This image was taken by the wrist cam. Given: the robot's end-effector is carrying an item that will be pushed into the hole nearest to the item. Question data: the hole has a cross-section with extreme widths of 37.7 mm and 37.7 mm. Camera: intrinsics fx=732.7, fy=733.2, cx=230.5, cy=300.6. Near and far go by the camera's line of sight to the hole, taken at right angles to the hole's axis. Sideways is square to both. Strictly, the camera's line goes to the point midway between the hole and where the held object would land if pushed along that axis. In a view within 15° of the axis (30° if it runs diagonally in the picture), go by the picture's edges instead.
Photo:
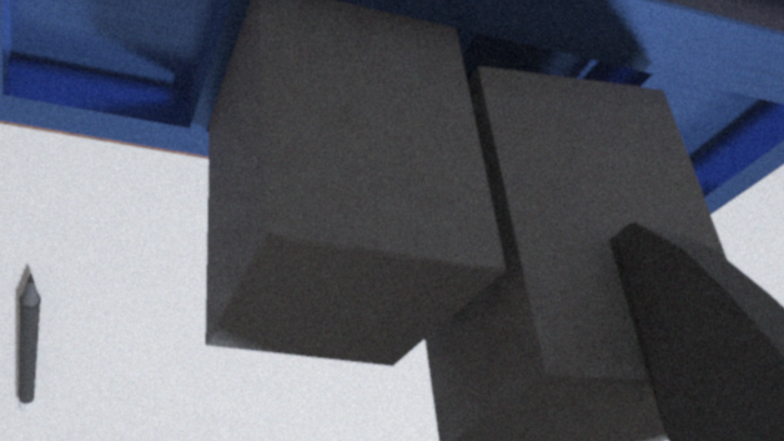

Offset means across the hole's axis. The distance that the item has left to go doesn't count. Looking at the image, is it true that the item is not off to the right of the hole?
No
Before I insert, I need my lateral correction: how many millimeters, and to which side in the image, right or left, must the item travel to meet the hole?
1.4 mm, left
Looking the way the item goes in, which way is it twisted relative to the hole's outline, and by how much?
Counterclockwise, 6°
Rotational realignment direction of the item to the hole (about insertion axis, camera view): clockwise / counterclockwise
clockwise
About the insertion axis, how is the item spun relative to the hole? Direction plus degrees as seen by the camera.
CCW 6°
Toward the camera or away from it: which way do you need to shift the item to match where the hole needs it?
Toward
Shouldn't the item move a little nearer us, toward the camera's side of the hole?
Yes
